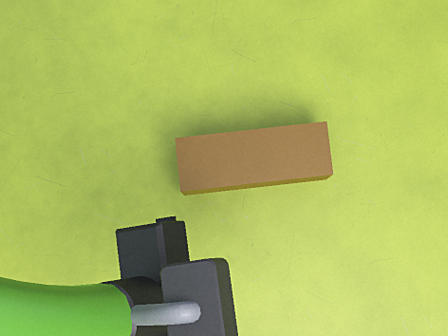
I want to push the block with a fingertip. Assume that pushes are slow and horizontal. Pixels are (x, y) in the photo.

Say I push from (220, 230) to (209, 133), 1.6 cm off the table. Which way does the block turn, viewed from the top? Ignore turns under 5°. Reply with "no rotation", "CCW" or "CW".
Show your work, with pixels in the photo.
In the photo, it goes mostly up.
The center of mass is at (253, 159).
The push's line passes left of the center of mass.
Pushing up, left of the center of mass, turns it clockwise.
Answer: CW
